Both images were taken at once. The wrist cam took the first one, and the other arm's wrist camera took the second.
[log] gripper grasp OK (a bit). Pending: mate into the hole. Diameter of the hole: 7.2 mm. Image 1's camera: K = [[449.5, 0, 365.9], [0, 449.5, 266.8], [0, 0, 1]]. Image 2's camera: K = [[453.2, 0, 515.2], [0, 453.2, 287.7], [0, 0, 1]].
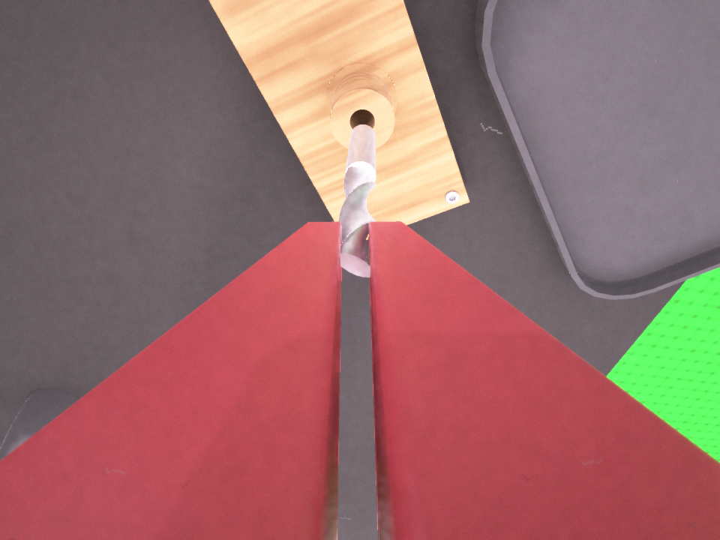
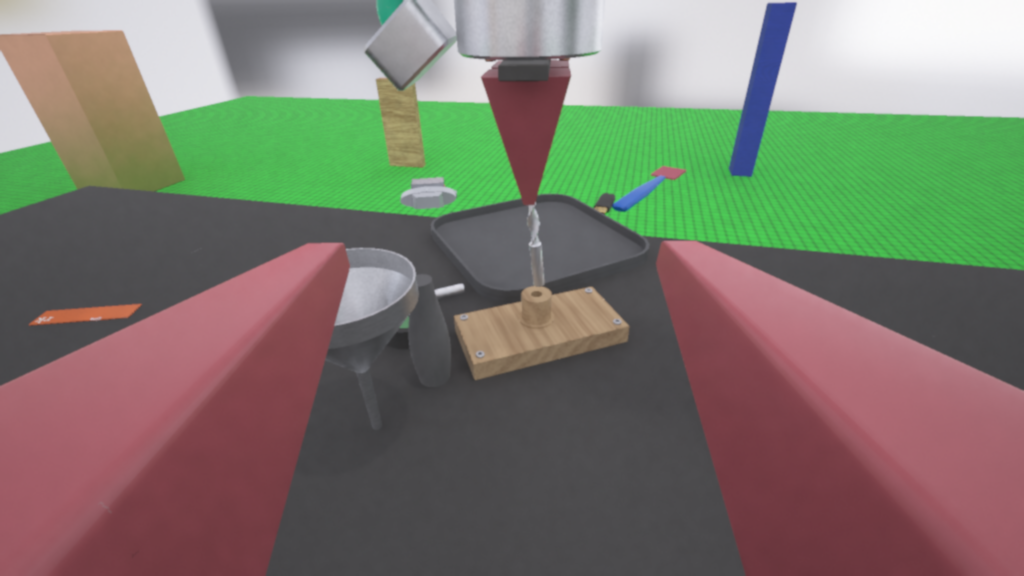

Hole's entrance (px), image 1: (362, 121)
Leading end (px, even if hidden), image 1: (363, 136)
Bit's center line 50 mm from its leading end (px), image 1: (357, 222)
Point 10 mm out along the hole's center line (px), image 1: (363, 135)
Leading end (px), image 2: (539, 284)
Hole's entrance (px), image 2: (536, 294)
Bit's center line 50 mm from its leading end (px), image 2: (531, 208)
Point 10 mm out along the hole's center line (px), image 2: (536, 280)
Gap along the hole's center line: 7 mm
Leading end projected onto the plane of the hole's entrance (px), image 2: (538, 294)
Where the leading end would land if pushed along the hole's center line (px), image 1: (362, 126)
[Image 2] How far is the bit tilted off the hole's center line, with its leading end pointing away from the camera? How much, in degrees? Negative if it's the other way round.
2
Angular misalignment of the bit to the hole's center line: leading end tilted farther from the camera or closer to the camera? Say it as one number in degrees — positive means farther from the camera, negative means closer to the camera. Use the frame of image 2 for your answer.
2
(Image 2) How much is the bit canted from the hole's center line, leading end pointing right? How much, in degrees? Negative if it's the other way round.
5
